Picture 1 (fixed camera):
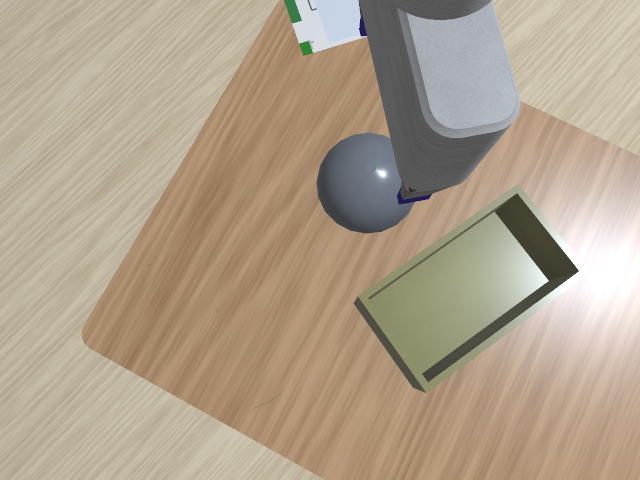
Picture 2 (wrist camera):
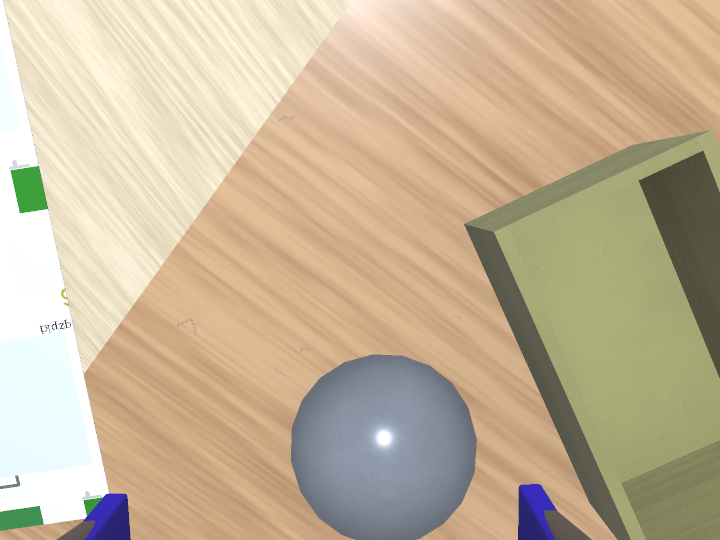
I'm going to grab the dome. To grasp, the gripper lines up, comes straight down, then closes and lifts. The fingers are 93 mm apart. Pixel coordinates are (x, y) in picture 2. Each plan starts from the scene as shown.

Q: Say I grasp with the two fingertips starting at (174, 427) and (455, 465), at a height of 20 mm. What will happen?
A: A finger hits the dome on the way in.

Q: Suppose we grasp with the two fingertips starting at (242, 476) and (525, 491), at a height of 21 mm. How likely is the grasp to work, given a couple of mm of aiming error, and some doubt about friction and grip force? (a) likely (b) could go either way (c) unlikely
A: c
